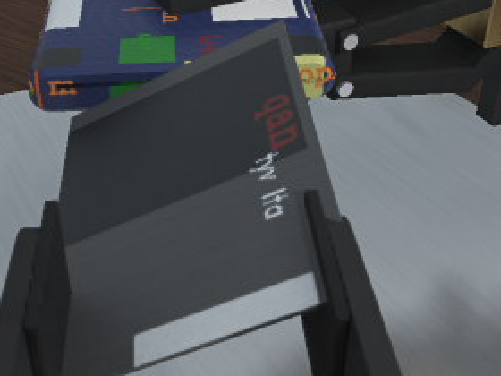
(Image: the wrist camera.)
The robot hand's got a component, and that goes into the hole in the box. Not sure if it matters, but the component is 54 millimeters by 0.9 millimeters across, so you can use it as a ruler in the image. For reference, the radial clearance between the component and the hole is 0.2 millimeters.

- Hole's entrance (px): [173, 81]
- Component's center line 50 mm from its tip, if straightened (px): [178, 203]
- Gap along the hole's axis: 0.5 mm
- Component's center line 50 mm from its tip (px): [178, 203]
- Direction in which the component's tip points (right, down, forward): [0.03, -0.60, 0.80]

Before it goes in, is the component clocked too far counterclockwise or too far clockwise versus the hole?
counterclockwise

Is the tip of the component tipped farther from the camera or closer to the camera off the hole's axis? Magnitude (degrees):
0°
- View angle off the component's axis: 28°
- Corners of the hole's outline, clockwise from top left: [61, 84], [286, 73], [286, 77], [62, 88]

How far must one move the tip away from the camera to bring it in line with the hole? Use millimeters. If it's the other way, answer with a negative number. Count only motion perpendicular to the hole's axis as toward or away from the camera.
2.8

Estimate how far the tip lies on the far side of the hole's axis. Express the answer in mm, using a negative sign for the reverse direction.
-2.8

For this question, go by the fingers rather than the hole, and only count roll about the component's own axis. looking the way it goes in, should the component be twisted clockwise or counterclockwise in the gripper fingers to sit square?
clockwise

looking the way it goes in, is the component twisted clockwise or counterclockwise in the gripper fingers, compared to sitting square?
counterclockwise
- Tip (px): [173, 71]
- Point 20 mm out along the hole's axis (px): [174, 126]
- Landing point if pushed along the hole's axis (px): [173, 70]
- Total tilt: 0°
